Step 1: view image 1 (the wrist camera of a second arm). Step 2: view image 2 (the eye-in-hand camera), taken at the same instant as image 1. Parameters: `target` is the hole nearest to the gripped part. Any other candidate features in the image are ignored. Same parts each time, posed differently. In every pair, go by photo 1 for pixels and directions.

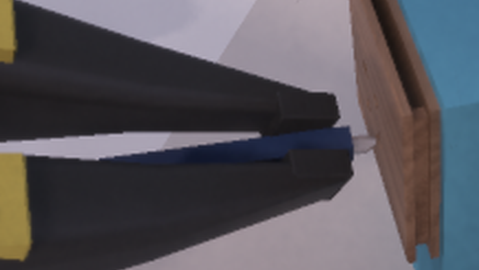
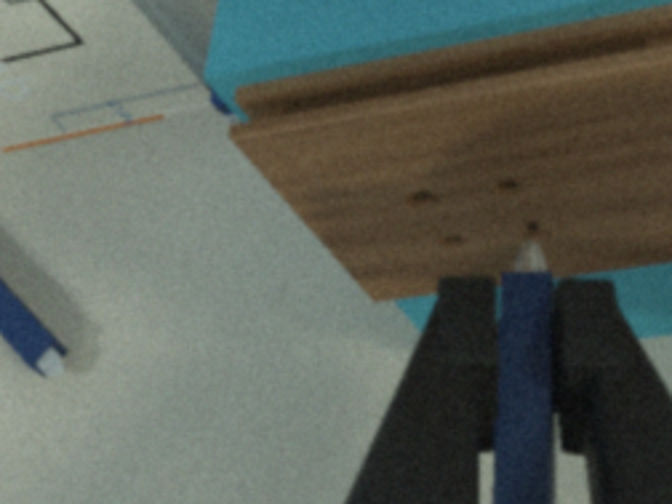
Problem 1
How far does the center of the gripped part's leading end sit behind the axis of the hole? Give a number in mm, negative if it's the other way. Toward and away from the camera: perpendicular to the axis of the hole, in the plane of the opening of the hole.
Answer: 2.1
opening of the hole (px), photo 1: (378, 137)

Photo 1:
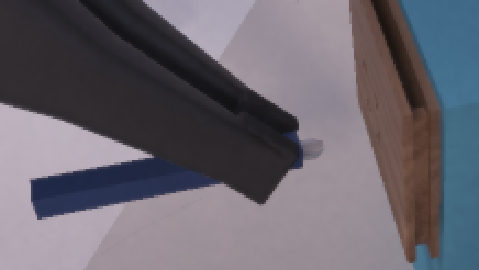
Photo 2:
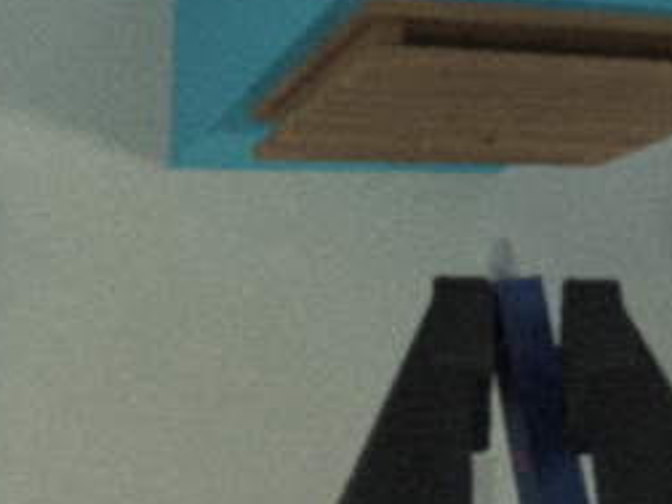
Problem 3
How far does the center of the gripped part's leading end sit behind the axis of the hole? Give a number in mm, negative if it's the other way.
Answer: -0.8
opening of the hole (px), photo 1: (378, 137)
